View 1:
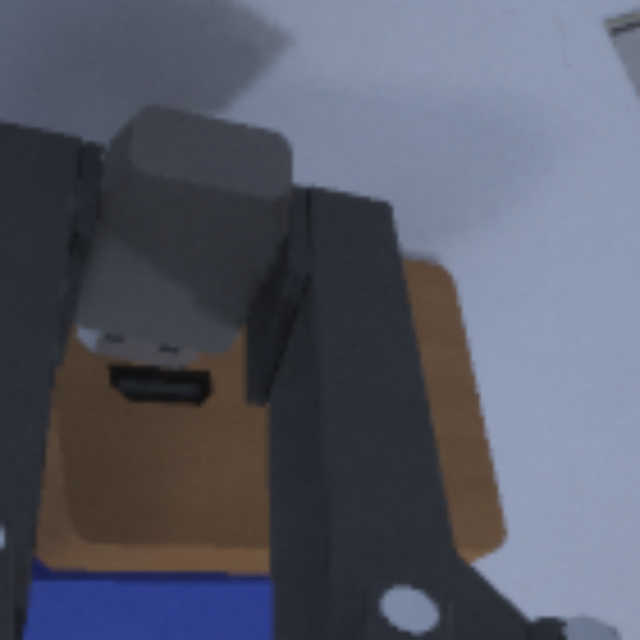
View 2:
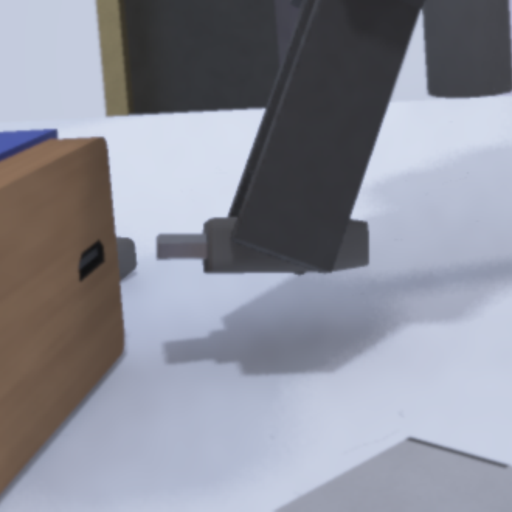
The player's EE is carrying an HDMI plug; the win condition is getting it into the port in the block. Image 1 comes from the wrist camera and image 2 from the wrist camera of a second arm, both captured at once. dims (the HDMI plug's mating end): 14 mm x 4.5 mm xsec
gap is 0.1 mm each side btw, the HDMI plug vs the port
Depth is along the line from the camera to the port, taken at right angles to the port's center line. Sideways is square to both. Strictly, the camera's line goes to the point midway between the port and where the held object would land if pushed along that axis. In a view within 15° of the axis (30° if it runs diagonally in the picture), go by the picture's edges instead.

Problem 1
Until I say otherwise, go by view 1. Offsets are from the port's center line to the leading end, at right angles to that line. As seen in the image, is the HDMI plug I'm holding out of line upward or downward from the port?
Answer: upward
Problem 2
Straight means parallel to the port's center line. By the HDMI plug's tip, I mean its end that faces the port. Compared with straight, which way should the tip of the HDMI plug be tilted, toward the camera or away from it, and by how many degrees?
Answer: Toward the camera, 10°
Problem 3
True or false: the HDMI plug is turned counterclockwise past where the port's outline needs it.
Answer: False
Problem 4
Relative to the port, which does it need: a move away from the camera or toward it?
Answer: away
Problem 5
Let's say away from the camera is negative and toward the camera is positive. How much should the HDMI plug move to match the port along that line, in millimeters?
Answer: -6.6 mm
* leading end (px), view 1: (136, 345)
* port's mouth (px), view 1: (162, 385)
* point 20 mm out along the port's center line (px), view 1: (249, 318)
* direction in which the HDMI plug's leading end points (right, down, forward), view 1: [-0.23, 0.51, 0.83]
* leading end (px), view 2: (156, 247)
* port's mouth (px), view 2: (91, 258)
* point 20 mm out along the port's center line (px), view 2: (201, 254)
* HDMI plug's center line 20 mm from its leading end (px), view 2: (264, 245)
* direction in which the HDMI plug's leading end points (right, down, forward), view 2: [-0.99, -0.01, -0.15]
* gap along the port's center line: 9.6 mm
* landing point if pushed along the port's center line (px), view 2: (106, 249)
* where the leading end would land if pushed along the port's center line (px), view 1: (98, 376)
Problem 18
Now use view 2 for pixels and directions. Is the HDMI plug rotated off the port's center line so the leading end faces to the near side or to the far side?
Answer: near side
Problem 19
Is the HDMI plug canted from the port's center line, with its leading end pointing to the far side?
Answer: no
